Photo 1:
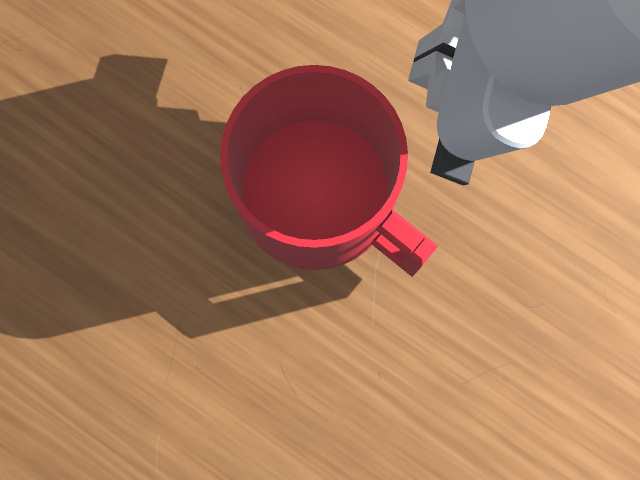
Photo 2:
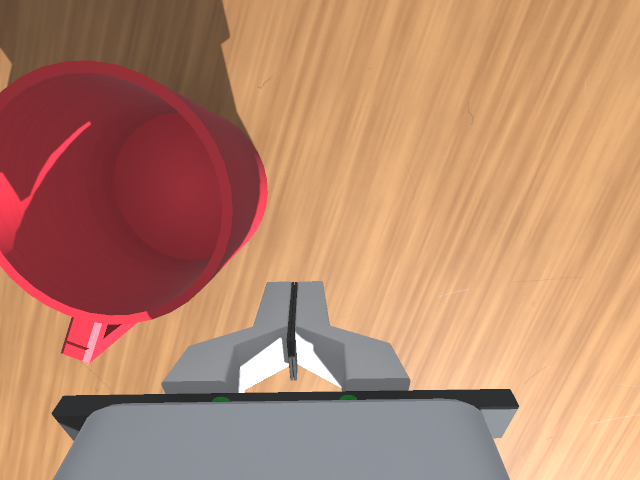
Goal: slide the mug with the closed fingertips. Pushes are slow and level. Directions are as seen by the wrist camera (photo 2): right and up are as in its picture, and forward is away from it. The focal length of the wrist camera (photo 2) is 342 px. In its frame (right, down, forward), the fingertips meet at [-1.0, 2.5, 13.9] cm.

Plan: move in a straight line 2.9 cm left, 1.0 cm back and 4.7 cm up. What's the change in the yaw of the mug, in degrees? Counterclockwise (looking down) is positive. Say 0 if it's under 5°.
30
